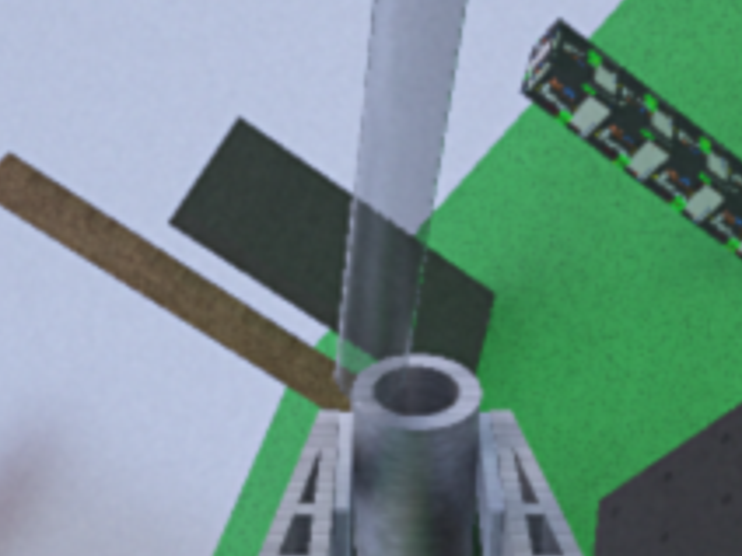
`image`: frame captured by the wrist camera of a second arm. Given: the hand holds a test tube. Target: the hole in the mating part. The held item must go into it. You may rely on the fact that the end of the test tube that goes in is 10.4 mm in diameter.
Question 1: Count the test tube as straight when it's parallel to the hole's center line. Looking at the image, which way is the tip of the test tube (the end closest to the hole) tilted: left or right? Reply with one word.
left
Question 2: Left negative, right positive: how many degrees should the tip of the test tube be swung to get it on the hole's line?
6.4°
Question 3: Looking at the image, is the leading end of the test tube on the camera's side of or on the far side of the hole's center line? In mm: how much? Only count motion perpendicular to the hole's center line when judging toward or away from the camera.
camera's side, 4.7 mm
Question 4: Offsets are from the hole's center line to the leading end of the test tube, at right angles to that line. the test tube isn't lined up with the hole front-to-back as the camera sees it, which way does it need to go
back, away from the camera
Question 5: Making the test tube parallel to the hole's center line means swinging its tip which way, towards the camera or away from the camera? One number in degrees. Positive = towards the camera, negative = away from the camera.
+7.8
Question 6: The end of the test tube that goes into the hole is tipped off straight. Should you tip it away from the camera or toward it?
toward
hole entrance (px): (416, 390)
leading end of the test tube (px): (369, 382)
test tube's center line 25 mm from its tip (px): (387, 245)
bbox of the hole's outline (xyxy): [372, 366, 460, 416]
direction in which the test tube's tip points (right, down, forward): [-0.11, 0.74, 0.67]
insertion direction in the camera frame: [0.00, 0.83, 0.56]
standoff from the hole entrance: 4.7 mm
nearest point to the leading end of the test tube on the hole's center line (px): (416, 365)
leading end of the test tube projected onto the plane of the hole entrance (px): (369, 408)
